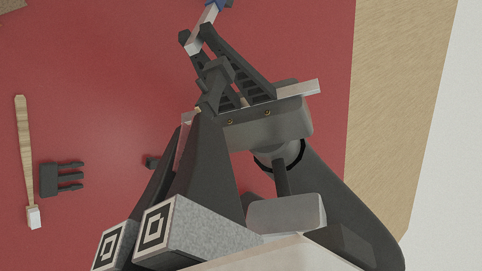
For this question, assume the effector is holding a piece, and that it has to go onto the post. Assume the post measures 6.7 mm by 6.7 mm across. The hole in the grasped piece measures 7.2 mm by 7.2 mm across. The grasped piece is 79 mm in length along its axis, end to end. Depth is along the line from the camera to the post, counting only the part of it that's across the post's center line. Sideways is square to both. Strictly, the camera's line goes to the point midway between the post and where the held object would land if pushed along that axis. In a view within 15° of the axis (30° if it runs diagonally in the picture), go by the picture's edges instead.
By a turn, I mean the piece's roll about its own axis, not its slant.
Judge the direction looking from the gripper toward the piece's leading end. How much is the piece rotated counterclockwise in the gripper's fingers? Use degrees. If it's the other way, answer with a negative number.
-14.2
